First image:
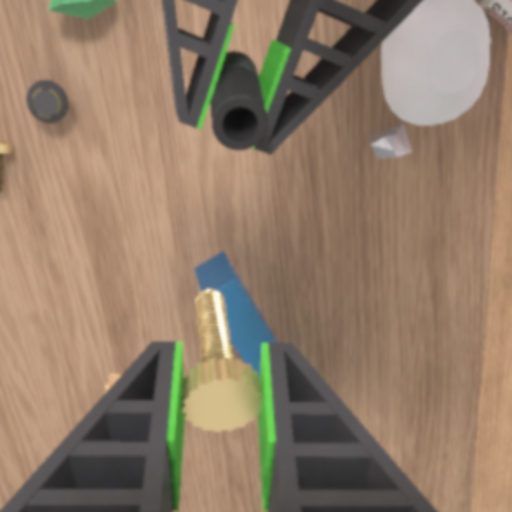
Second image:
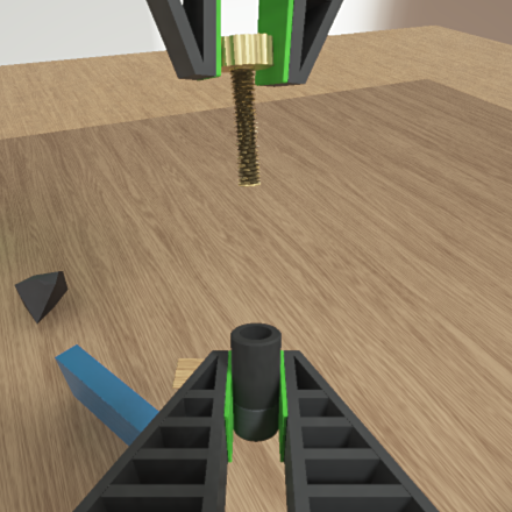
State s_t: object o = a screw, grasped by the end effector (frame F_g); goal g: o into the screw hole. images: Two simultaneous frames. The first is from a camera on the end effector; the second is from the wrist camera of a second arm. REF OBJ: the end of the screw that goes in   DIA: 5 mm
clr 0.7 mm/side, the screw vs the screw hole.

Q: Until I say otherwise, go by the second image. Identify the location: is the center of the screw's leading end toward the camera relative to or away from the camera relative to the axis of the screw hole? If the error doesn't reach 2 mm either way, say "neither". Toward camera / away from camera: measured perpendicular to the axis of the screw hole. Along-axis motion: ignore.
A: Away
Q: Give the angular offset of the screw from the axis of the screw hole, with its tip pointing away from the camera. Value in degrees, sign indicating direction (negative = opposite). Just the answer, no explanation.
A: -1
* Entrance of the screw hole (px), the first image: (240, 124)
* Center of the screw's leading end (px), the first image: (209, 299)
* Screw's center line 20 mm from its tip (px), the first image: (220, 384)
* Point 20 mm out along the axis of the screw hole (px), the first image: (247, 177)
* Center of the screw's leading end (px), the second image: (249, 185)
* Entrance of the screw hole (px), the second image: (255, 332)
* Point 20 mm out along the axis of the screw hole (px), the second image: (255, 228)
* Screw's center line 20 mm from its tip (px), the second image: (242, 70)
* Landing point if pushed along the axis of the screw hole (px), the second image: (250, 294)
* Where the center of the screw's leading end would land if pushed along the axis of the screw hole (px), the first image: (206, 225)
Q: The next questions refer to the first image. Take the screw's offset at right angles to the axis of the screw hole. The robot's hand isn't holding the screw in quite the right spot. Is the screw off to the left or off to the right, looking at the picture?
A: It's off to the left.
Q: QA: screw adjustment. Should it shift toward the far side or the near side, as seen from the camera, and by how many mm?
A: Near side, 20.2 mm
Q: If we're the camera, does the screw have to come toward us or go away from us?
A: toward us
